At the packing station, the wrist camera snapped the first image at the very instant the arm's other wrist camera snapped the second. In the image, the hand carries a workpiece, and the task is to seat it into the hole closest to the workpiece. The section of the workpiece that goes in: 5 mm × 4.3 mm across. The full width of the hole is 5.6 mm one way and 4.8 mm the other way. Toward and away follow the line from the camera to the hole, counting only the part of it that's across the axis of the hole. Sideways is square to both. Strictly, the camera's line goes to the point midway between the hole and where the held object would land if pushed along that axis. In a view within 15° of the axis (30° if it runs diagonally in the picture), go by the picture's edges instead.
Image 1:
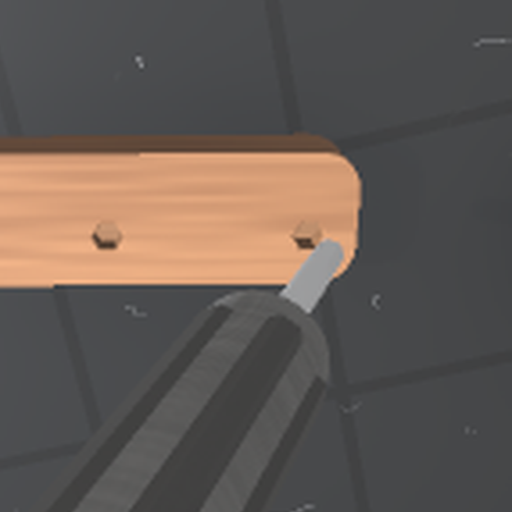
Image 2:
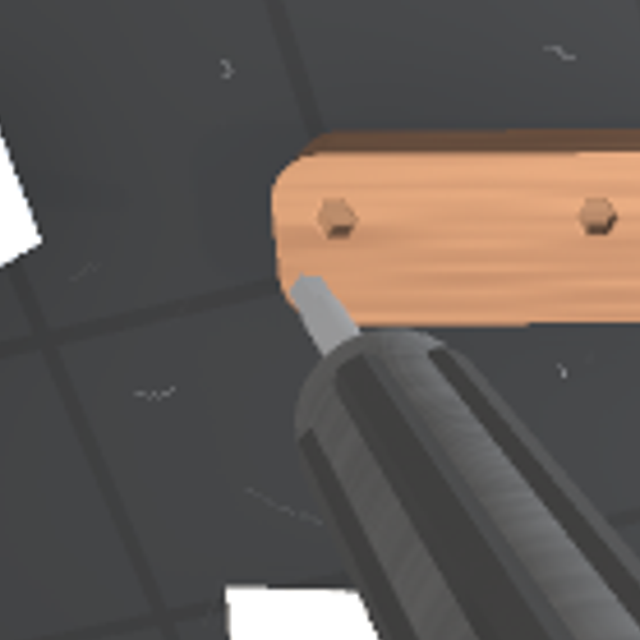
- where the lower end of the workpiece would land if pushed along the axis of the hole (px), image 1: (309, 217)
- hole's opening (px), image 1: (309, 236)
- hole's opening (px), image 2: (334, 220)
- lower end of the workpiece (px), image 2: (308, 291)
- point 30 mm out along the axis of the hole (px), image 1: (341, 294)
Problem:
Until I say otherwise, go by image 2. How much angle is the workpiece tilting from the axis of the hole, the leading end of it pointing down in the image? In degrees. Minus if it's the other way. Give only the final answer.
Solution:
1
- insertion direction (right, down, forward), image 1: [0.00, -0.39, 0.92]
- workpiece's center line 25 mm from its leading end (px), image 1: (294, 305)
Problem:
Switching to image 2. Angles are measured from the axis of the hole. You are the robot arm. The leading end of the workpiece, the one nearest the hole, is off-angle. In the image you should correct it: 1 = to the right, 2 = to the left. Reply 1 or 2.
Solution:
1
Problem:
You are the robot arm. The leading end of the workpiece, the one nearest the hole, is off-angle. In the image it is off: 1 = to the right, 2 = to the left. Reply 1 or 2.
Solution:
2
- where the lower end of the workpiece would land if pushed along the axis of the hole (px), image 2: (338, 245)
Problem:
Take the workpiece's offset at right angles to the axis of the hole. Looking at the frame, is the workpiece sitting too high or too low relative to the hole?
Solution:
Too low
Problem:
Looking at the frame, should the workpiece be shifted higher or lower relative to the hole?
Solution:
Higher
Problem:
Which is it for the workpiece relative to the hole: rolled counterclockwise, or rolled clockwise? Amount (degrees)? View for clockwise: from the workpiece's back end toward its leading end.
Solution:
Hard to tell from this view: somewhere between 32° clockwise and 1° clockwise. A closer look or another angle would help.
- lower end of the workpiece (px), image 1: (329, 252)
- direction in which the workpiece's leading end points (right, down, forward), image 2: [-0.37, -0.35, 0.86]
